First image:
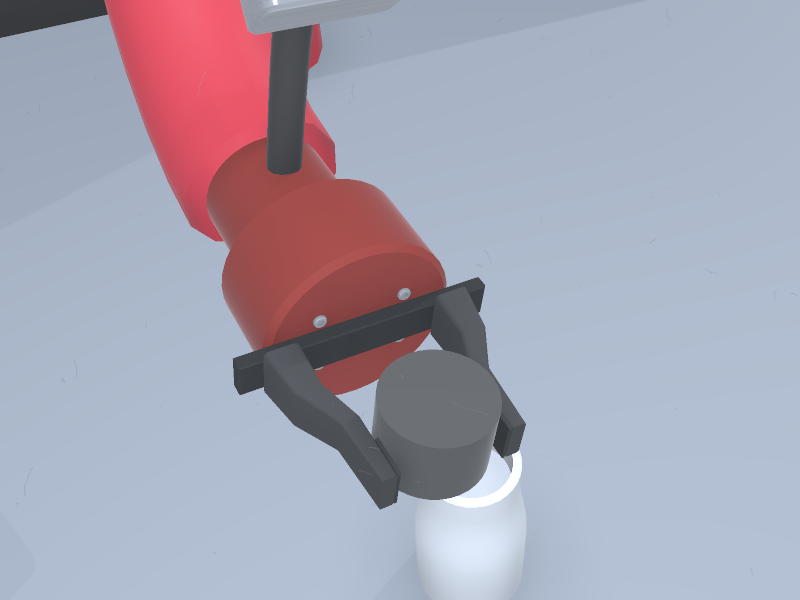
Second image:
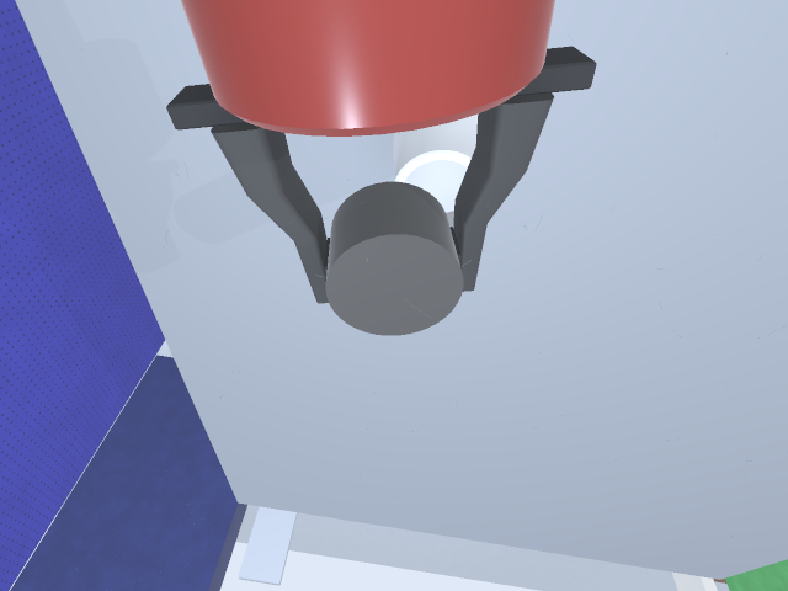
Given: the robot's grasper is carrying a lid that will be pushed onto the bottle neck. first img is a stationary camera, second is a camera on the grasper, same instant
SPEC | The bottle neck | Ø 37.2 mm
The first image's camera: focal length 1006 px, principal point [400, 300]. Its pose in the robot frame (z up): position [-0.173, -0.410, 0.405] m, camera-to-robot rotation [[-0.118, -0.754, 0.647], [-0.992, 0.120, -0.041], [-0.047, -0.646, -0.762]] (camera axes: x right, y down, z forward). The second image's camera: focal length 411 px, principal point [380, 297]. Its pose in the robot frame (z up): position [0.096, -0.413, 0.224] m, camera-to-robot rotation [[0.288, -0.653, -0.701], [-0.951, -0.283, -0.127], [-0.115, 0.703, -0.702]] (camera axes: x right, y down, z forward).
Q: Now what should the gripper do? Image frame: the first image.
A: Swing the lid's tail end 7° left and 5° towards the camera, pivoting on its leading end. Shift the lid 14.5 mm right and 9.0 mm away from the camera. Then slide it straight on.
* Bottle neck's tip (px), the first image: [471, 461]
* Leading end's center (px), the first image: [429, 449]
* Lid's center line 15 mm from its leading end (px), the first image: [434, 422]
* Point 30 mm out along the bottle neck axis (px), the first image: [471, 415]
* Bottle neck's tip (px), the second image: [440, 197]
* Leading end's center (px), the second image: [390, 234]
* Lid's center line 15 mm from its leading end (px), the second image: [392, 262]
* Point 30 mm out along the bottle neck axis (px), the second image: [439, 246]
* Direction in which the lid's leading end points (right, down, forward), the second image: [-0.03, -0.69, 0.72]
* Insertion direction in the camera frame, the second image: [0.12, -0.70, 0.70]
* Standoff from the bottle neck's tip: 22.6 mm
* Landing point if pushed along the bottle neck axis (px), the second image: [395, 200]
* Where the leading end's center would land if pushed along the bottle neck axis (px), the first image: [431, 483]
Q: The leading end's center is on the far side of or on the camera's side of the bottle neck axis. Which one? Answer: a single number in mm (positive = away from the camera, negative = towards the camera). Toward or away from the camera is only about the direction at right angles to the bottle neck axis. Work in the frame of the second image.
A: 2.5
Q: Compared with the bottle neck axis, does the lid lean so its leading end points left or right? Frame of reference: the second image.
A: Left
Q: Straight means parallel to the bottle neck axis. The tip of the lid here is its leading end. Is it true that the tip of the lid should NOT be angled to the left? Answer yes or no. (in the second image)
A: yes
